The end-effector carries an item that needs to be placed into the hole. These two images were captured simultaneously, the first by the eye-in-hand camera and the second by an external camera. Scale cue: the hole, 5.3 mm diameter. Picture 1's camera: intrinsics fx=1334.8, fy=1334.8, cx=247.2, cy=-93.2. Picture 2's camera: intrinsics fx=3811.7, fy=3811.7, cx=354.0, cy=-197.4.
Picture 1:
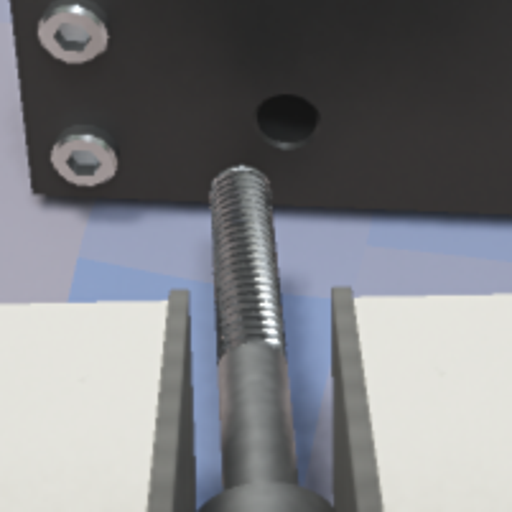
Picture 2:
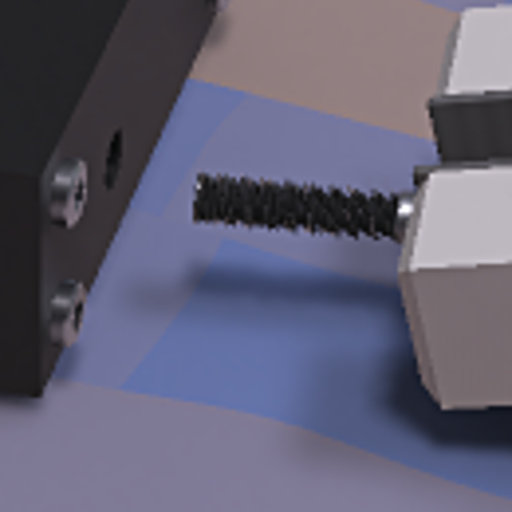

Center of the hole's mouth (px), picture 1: (286, 121)
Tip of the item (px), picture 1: (240, 188)
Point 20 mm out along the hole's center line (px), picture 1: (274, 291)
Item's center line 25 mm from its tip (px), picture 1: (257, 445)
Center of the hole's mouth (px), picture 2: (114, 159)
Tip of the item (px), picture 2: (196, 197)
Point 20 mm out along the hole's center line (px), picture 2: (324, 196)
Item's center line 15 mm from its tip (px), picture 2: (360, 213)
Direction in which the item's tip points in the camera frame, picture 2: [-0.99, -0.09, 0.06]
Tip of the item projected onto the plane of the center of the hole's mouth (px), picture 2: (103, 181)
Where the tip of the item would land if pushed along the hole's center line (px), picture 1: (248, 120)
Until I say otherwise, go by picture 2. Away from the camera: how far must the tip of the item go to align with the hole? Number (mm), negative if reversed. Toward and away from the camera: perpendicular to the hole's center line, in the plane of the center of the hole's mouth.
2.7
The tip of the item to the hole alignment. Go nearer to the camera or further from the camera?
Further
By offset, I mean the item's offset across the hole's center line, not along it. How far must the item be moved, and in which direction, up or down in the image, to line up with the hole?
2.1 mm up
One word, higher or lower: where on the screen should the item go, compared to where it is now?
higher
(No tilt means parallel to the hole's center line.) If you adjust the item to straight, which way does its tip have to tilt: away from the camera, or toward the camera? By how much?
Away from the camera, 6 degrees
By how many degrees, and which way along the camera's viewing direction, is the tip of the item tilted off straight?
6° toward the camera
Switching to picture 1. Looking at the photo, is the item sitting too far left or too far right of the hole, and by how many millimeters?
Too far left, 3.4 mm
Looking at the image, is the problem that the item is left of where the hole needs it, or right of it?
It's left of it.
